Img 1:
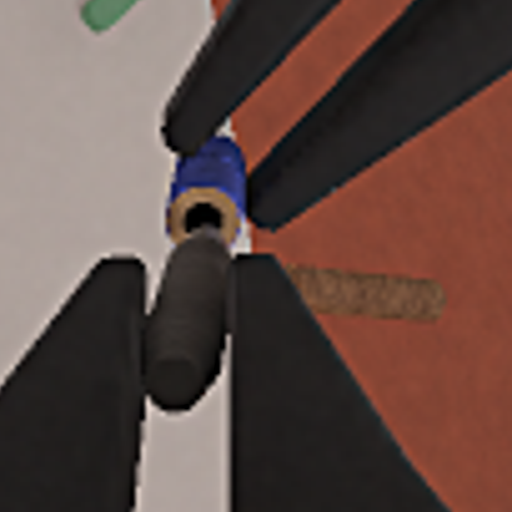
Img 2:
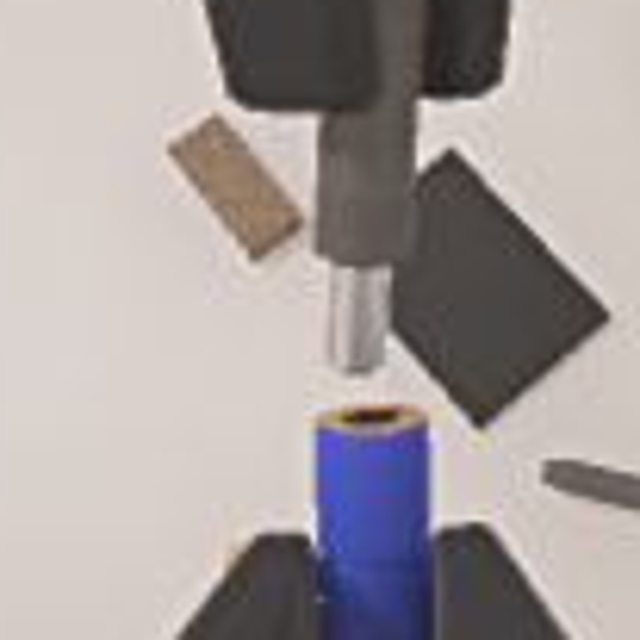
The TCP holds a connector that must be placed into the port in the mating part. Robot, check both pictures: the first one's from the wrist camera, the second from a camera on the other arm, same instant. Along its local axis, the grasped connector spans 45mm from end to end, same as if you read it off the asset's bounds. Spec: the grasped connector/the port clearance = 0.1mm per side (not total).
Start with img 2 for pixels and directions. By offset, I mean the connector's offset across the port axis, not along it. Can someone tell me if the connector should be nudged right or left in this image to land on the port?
It should be nudged right.
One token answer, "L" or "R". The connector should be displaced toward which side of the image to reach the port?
R
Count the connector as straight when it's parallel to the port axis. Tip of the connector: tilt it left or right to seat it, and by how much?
Right by 5°
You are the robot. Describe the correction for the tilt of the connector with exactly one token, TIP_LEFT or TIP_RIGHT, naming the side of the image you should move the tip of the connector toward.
TIP_RIGHT
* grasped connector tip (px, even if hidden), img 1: (206, 243)
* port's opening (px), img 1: (203, 221)
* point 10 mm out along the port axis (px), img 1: (199, 251)
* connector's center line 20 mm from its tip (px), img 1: (194, 295)
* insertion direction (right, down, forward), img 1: [-0.02, -0.21, 0.98]
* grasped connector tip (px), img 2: (354, 370)
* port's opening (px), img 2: (371, 417)
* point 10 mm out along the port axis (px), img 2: (368, 311)
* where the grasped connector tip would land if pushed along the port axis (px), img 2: (356, 416)
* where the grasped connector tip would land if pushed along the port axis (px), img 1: (208, 231)
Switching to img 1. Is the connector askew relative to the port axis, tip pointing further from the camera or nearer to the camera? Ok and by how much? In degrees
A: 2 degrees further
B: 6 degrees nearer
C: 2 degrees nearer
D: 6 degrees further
D
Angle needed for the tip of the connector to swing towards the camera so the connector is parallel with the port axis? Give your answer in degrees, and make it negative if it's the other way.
6
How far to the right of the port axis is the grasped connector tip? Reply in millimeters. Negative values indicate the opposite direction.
0.8
